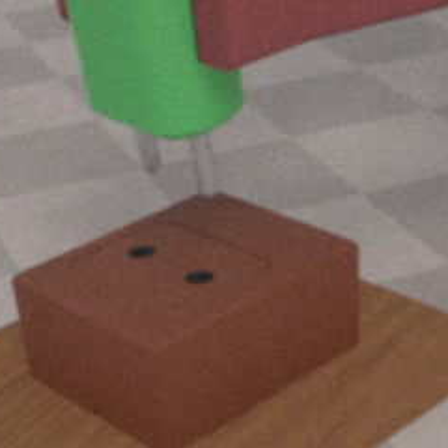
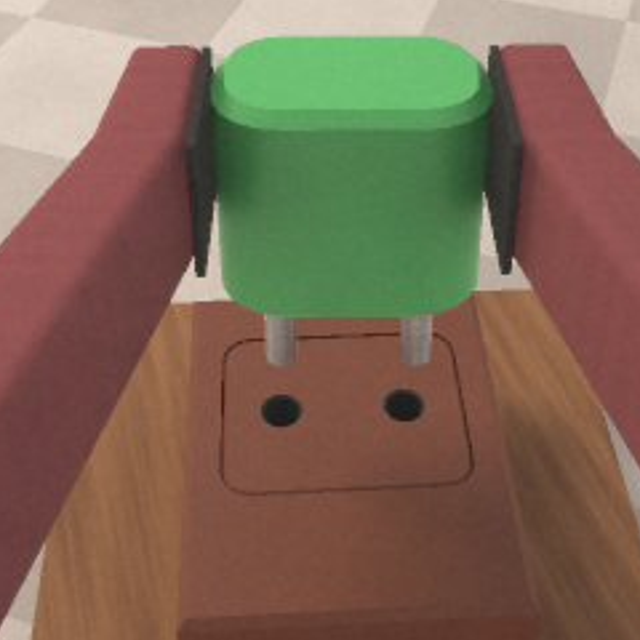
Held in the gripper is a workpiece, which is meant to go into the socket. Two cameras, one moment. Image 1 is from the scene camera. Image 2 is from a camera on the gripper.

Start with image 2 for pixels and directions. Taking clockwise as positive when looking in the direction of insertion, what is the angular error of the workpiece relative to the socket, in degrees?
2.8°
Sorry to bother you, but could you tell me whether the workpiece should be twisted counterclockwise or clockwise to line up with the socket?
Counterclockwise
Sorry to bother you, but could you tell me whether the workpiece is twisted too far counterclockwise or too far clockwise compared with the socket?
Clockwise
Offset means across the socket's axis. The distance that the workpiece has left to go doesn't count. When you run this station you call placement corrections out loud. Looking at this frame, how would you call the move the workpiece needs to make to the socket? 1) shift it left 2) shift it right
1
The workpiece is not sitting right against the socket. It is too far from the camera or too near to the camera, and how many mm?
Too near to the camera, by 5.3 mm.
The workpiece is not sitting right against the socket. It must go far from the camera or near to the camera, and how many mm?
Far from the camera, by 5.3 mm.
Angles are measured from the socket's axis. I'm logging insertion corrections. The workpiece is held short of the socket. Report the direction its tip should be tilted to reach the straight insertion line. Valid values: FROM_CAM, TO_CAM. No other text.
FROM_CAM
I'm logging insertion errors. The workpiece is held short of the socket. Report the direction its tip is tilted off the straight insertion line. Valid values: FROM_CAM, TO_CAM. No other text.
TO_CAM
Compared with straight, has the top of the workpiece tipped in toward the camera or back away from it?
It has tipped 5.7 degrees back away from the camera.
